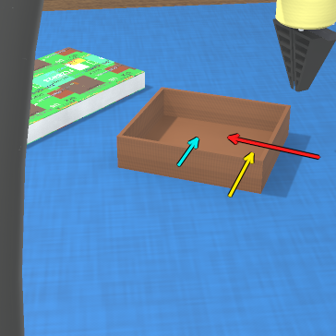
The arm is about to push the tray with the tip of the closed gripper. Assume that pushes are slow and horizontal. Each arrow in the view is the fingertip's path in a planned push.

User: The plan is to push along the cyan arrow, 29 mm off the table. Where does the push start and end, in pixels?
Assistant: From (178, 164) to (196, 139)

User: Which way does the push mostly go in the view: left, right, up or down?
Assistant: up

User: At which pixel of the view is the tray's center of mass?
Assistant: (206, 141)

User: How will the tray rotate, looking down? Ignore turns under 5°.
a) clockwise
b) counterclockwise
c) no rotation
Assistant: c
